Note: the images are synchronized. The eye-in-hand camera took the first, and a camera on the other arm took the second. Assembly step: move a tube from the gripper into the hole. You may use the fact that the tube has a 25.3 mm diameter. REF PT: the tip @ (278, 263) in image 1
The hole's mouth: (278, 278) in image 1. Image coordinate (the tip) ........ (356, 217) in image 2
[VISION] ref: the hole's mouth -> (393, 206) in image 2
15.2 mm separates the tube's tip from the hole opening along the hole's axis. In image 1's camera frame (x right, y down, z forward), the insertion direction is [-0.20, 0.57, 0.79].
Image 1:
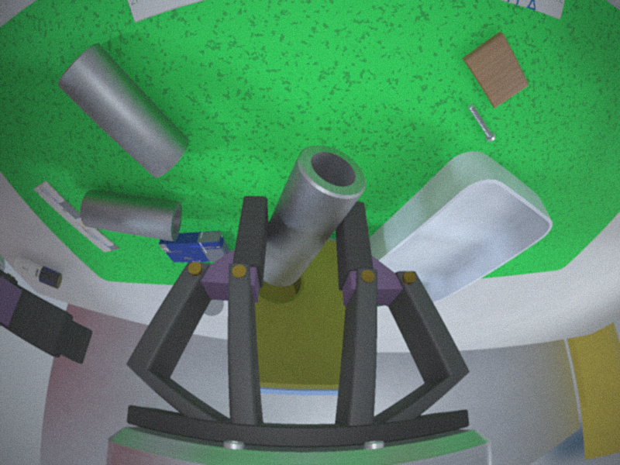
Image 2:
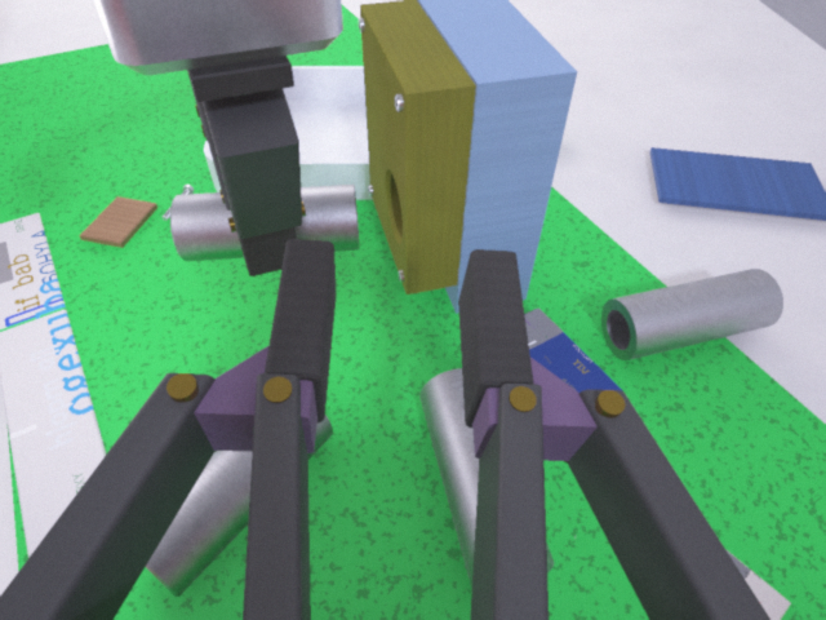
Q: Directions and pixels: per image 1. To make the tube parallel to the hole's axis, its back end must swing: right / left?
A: Left
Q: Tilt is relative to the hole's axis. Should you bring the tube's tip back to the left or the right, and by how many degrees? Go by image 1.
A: The right, 9.0°
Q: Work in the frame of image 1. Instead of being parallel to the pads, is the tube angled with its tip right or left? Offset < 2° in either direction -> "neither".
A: Left
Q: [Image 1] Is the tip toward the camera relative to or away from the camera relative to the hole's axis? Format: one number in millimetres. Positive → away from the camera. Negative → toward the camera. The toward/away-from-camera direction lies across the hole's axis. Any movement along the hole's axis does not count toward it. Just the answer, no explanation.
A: 0
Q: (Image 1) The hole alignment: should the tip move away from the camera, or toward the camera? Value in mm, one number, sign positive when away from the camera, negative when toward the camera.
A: 0
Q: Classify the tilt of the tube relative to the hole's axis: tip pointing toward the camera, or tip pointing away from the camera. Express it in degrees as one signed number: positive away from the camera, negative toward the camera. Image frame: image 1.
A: -2.1
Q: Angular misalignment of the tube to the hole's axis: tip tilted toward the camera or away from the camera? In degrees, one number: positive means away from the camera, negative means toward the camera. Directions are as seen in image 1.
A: -2.1
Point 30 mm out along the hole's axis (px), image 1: (285, 250)
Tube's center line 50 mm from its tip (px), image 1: (315, 200)
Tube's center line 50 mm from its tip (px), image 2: (226, 225)
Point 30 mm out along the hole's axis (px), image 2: (318, 218)
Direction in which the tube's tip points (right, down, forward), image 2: [1.00, -0.08, 0.06]
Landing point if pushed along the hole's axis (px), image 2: (394, 211)
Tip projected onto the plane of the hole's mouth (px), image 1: (275, 277)
